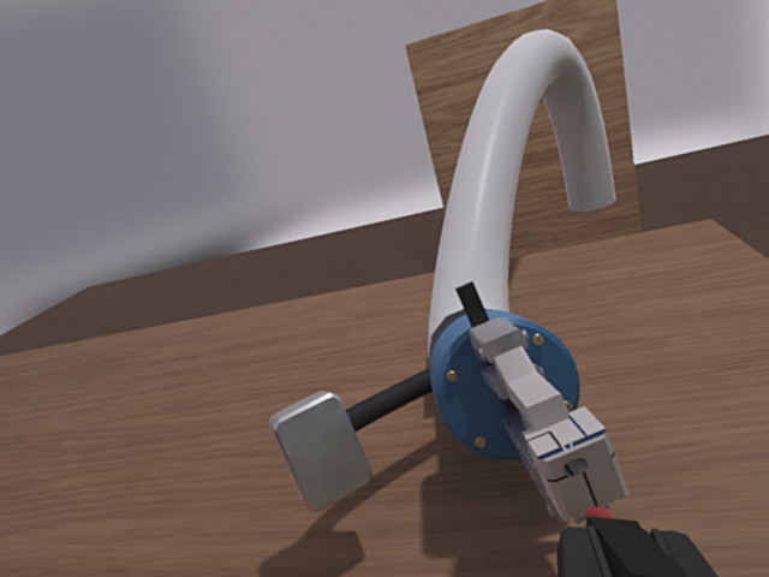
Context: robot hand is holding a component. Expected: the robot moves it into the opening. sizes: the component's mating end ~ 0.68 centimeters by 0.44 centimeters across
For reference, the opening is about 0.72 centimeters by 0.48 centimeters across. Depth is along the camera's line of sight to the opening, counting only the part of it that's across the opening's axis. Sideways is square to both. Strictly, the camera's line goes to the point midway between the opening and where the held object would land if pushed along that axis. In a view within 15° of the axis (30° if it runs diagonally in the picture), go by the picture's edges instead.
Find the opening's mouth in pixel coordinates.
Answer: x=575, y=467

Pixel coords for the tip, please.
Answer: x=598, y=514

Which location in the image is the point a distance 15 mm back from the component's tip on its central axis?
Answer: x=623, y=546

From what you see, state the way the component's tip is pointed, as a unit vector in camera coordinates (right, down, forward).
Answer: [-0.01, -0.10, 1.00]

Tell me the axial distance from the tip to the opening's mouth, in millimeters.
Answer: 10.3

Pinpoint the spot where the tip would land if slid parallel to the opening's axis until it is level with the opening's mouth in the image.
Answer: x=582, y=491

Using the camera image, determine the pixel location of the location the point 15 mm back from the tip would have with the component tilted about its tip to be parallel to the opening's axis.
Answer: x=625, y=553

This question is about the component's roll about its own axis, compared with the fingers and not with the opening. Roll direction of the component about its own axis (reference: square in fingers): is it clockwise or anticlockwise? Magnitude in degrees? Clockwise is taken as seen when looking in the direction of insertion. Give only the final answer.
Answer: 6° clockwise

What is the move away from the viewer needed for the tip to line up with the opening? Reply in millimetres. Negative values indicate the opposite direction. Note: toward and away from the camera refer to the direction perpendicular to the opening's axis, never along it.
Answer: -7.8

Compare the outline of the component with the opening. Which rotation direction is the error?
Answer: Clockwise

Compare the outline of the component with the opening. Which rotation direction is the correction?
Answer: Counterclockwise

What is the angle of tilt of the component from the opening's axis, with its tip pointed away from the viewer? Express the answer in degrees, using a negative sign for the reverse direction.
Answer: 6

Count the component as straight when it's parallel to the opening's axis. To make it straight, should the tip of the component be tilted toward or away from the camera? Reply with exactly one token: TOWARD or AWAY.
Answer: TOWARD

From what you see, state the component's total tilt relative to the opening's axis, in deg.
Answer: 7
